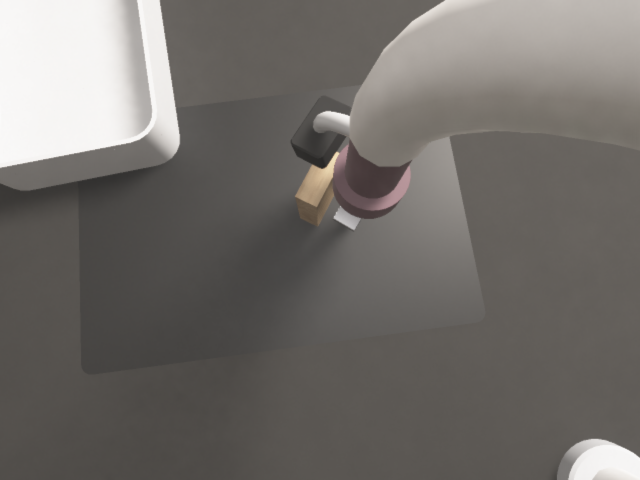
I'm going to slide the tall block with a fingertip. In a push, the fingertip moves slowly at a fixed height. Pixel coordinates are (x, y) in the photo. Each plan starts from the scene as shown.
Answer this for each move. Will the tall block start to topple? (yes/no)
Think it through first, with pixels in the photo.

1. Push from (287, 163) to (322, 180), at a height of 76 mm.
Center of mass: (320, 189)
The push is 76 mm up, and the edge of the base is 12 mm past the center of mass.
Tipping takes table friction over about 0.2, and most tables have more.
Answer: yes

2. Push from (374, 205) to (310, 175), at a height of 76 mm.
Center of mass: (320, 189)
The push is 76 mm up, and the edge of the base is 12 mm past the center of mass.
Tipping takes table friction over about 0.2, and most tables have more.
Answer: yes
